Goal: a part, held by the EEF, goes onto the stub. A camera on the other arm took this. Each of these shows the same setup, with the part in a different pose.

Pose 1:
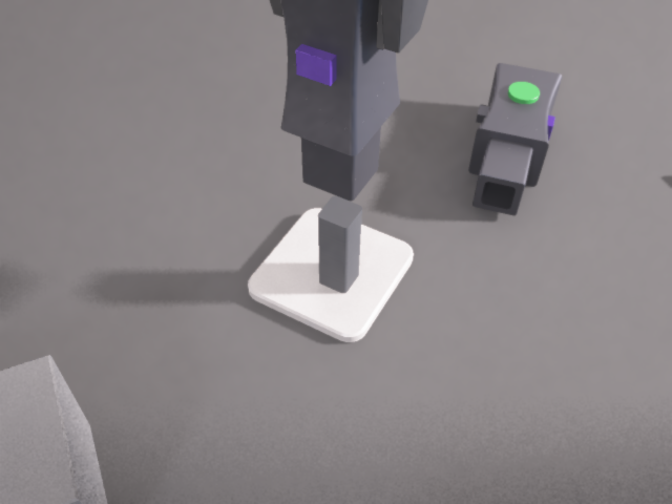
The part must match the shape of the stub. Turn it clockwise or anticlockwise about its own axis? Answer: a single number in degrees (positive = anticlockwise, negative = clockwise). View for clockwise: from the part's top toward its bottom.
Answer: 0
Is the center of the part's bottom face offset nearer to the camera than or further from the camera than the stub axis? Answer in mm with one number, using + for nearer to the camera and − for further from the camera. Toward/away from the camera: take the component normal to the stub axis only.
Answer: 0
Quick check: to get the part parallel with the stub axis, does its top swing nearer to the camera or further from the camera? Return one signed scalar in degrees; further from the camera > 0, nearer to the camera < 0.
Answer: 0
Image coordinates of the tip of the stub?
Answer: (340, 211)

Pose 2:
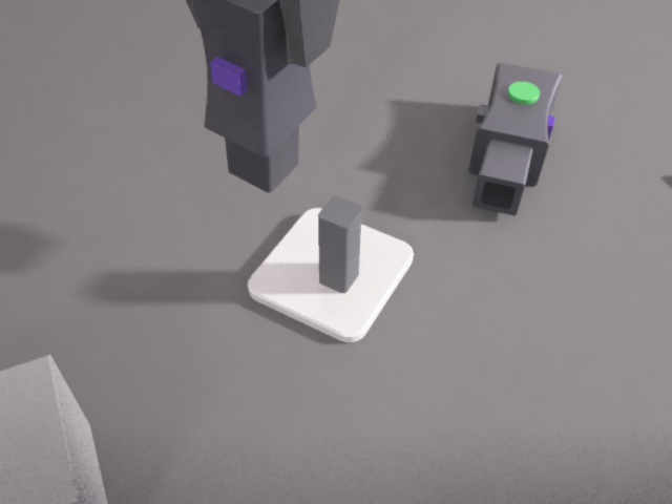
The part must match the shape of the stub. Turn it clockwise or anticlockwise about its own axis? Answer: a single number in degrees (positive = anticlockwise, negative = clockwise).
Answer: 3
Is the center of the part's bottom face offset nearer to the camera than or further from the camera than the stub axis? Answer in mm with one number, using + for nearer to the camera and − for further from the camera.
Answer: -20
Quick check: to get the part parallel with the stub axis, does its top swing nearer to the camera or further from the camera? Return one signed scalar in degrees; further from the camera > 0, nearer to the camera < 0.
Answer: 4
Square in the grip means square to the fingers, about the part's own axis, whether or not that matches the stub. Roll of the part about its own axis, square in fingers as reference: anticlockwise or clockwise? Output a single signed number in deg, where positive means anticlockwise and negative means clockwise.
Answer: 0
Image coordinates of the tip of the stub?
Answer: (340, 211)
